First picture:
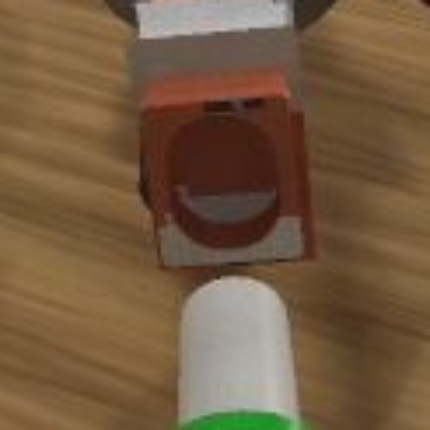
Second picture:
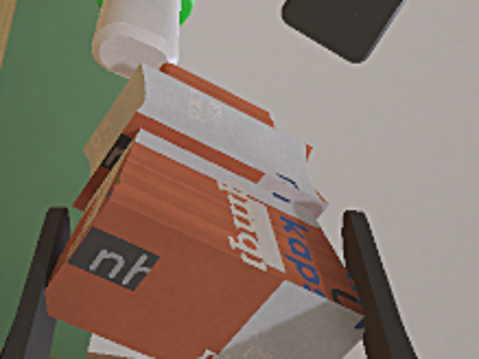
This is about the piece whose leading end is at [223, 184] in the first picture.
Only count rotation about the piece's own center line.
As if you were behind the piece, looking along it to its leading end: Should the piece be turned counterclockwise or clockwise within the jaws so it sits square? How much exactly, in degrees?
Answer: 32° counterclockwise
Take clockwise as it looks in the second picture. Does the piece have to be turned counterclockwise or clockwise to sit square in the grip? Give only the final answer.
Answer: counterclockwise
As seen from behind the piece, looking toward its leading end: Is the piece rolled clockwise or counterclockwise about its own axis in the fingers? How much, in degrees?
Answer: 32° clockwise
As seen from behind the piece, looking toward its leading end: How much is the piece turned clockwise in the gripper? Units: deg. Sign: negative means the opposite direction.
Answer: 32
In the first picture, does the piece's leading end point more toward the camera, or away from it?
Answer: toward
